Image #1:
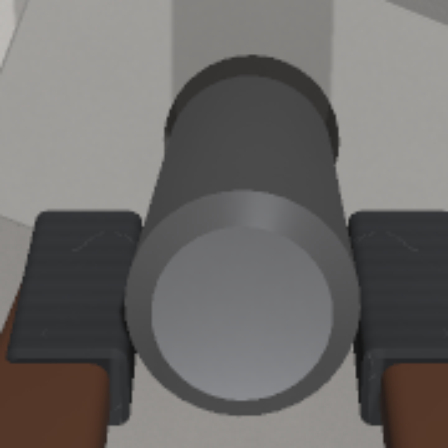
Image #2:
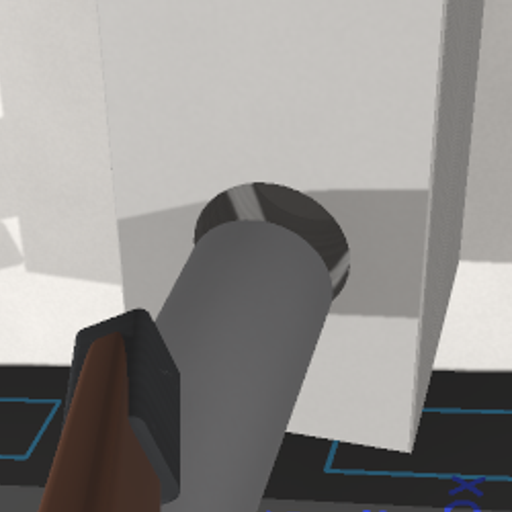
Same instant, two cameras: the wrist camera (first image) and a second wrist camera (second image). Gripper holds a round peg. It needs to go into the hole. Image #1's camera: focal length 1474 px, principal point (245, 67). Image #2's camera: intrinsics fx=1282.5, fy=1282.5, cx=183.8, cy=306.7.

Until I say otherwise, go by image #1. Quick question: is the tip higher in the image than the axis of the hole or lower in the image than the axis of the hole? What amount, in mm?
0.2 mm lower

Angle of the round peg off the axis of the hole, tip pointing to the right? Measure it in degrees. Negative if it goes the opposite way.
0

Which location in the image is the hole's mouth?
(251, 141)

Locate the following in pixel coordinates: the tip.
(249, 152)

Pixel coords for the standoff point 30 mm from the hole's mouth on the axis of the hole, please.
(250, 219)

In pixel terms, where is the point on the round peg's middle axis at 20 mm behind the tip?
(247, 203)

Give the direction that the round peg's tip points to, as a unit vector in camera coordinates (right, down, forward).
[0.01, -0.17, 0.99]

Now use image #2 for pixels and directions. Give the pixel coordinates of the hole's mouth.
(270, 252)

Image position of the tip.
(263, 273)

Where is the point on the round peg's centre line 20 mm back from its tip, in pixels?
(213, 385)

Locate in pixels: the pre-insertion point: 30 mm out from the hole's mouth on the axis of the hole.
(193, 422)

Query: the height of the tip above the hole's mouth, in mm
4.0

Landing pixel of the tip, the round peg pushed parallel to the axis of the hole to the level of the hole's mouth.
(272, 253)

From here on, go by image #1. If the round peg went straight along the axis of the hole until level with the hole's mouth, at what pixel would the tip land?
(249, 143)
